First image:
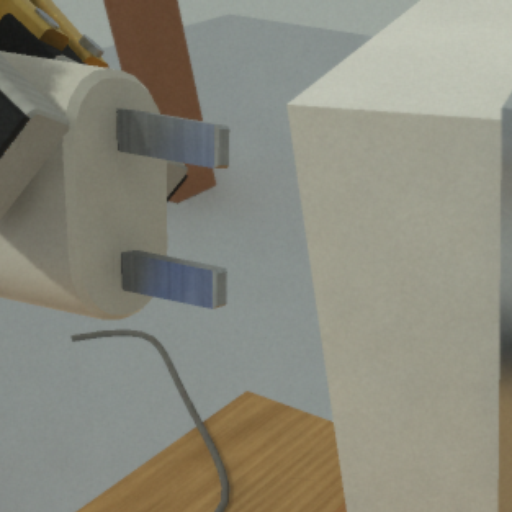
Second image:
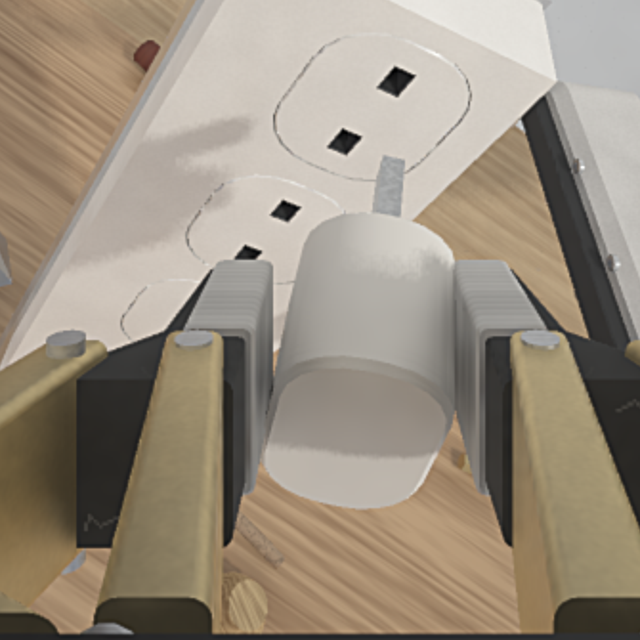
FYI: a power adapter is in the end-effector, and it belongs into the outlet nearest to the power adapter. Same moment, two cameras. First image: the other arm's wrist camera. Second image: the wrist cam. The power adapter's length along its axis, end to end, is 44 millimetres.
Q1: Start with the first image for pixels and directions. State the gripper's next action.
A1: Tilt the power adapter's tail end 5° down in the image and 3° closer to the camera, pivoting on its leading end. Turn it 18° clockwise, as seen from its tail end. Move the power adapter 1.3 mm down in the image and 2.6 mm farther from the camera. Then push it straight in.

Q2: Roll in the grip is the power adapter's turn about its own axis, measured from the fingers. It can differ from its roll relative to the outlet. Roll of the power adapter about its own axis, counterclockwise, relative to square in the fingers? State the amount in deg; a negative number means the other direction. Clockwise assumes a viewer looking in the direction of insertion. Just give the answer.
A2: -11

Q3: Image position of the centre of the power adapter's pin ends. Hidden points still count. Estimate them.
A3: (222, 220)

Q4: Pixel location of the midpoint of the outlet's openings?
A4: (378, 242)

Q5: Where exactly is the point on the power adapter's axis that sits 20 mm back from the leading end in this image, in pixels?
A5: (113, 199)

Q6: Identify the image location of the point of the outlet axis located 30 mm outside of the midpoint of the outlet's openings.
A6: (204, 226)

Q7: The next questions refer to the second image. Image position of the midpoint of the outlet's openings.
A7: (369, 113)

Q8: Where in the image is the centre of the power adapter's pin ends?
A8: (377, 208)

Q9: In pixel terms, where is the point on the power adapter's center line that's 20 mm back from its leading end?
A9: (367, 298)

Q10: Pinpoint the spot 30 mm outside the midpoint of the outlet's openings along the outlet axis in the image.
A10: (361, 231)

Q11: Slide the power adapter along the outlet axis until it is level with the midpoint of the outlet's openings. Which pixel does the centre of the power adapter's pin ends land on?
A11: (382, 110)

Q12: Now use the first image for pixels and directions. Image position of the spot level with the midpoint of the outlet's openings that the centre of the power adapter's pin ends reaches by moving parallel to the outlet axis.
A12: (374, 234)

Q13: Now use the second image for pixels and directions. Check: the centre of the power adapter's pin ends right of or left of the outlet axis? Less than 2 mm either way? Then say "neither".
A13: right

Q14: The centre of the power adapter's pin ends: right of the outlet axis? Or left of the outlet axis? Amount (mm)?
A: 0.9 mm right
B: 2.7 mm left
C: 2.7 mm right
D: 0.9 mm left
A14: C
